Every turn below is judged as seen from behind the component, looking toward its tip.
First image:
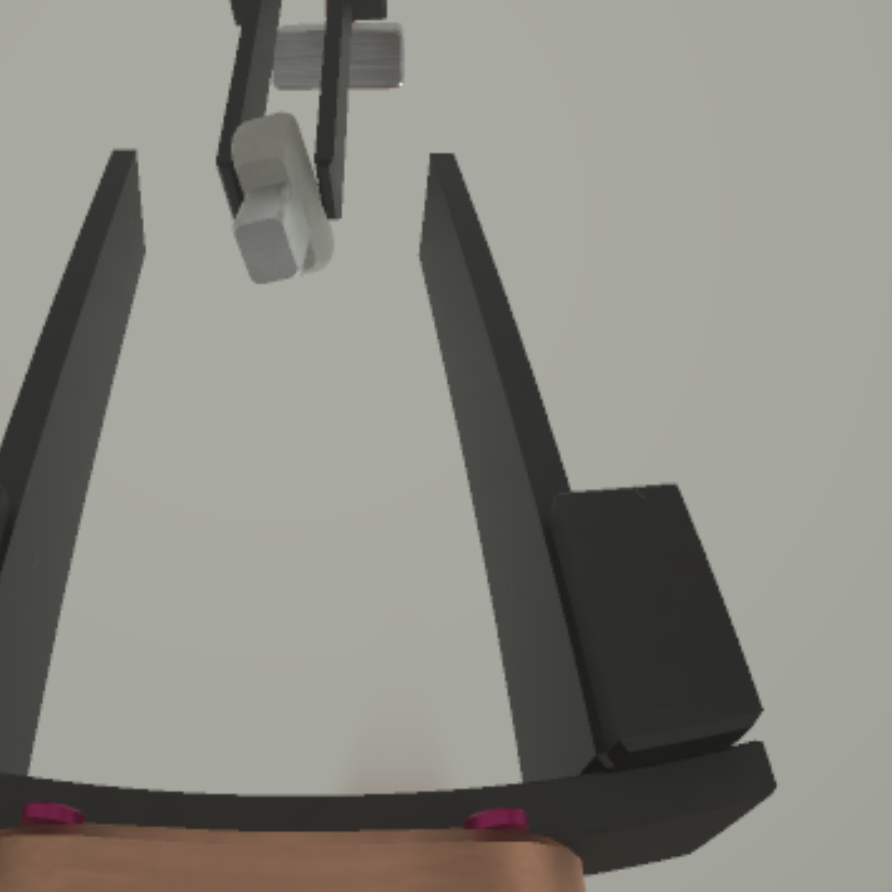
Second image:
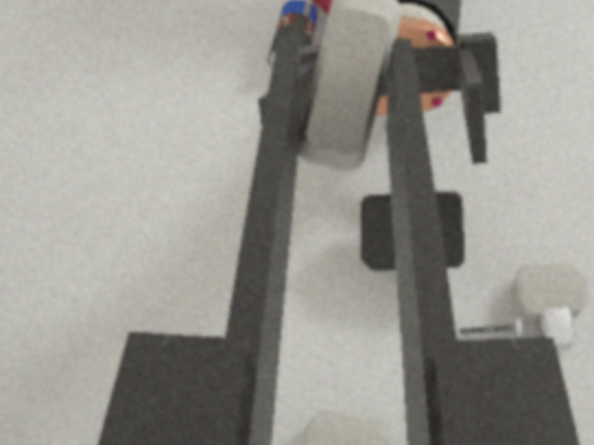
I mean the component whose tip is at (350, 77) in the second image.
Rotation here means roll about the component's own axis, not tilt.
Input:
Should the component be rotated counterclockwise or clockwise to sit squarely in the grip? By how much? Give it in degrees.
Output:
counterclockwise, 13°
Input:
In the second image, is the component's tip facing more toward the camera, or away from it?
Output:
away
